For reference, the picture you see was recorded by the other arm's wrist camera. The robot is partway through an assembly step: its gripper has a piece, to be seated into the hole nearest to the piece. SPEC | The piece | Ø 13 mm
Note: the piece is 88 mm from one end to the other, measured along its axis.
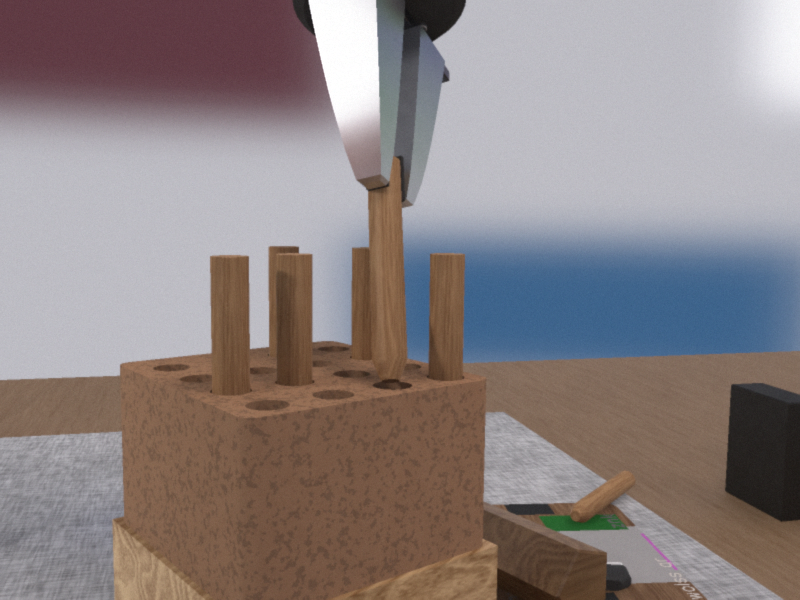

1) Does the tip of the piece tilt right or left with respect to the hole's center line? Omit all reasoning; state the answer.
right

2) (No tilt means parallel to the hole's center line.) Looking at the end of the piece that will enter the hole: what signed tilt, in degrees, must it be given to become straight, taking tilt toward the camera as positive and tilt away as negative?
-25°

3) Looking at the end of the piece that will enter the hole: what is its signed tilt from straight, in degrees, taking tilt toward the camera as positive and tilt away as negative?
25°

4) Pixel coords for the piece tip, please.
(390, 381)

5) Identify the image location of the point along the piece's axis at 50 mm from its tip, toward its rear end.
(386, 252)

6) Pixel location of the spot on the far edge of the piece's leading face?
(390, 383)

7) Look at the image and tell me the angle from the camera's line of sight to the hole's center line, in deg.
78°

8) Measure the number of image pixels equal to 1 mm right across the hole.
2.8

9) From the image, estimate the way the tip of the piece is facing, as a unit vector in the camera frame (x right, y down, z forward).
[0.03, 0.95, -0.31]

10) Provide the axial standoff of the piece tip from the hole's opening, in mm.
1.5 mm

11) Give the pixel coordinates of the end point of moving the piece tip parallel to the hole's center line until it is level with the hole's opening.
(390, 385)

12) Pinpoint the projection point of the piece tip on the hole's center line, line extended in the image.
(392, 381)

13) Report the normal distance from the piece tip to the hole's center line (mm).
0.8 mm
